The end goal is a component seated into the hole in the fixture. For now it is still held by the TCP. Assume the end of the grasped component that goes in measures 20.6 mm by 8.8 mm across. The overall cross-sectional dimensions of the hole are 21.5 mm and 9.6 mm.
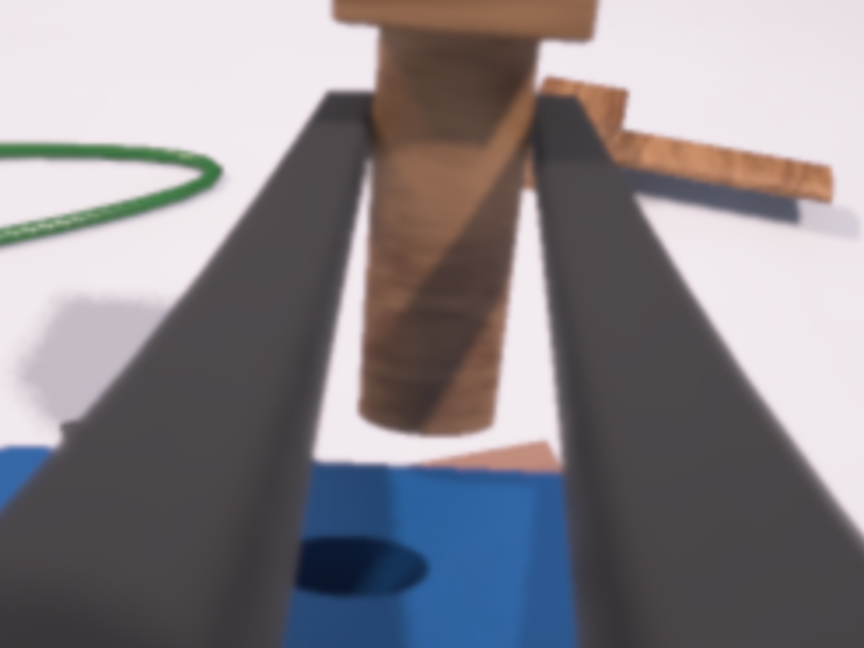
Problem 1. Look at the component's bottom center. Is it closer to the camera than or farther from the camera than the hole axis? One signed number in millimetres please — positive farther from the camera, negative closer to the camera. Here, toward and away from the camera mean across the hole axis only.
20

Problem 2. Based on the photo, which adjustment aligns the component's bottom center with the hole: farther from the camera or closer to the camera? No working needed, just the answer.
closer

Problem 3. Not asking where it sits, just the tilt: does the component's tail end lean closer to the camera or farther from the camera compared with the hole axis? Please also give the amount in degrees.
farther, 0.4°
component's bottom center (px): (426, 415)
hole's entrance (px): (349, 565)
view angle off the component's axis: 47.7°
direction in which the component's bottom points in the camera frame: [-0.08, 0.92, 0.38]
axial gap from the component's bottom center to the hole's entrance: 8 mm
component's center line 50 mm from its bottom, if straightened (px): (451, 112)
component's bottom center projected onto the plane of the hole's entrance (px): (423, 456)
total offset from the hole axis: 22 mm
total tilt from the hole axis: 0.5°
